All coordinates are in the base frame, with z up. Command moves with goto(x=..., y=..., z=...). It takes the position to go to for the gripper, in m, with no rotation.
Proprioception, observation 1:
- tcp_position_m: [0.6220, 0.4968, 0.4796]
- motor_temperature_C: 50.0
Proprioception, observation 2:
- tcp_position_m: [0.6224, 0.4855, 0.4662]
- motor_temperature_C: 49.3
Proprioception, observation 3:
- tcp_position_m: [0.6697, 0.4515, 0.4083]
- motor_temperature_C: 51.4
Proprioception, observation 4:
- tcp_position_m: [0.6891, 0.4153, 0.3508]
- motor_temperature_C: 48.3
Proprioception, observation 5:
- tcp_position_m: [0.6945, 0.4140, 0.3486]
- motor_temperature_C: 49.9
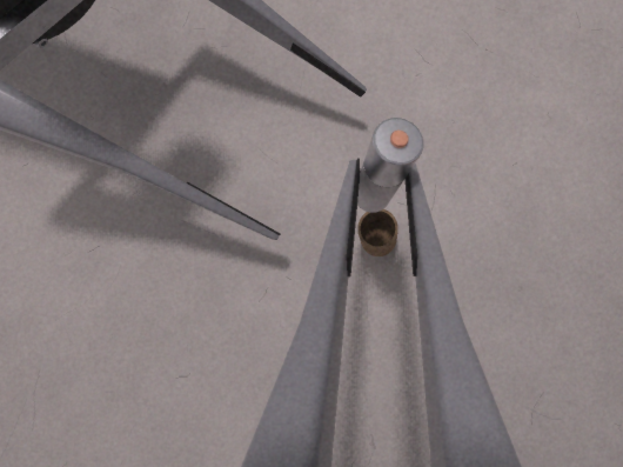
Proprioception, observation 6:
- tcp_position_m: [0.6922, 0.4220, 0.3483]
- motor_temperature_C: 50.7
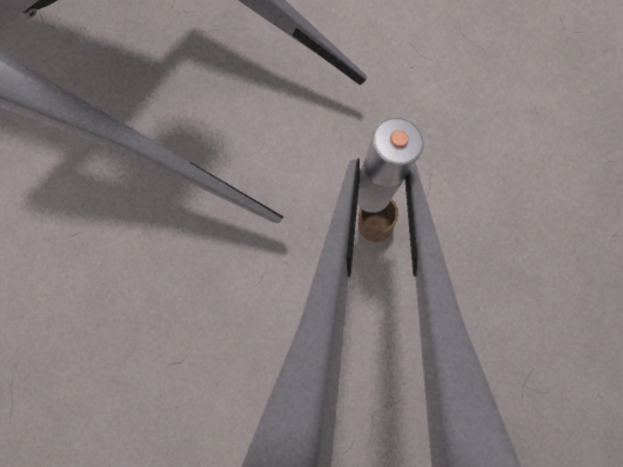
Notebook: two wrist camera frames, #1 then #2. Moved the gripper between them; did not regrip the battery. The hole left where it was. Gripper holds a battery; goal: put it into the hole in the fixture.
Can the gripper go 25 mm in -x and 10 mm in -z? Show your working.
Now at [0.6922, 0.4220, 0.3483]
Move by [-0.0250, 0.0000, -0.0100]
x: 0.6922 - 0.0250 = 0.6672
y: 0.4220 + 0.0000 = 0.4220
z: 0.3483 - 0.0100 = 0.3383
=> goto(x=0.6672, y=0.4220, z=0.3383)
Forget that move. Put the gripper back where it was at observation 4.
goto(x=0.6891, y=0.4153, z=0.3508)
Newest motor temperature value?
50.7 C
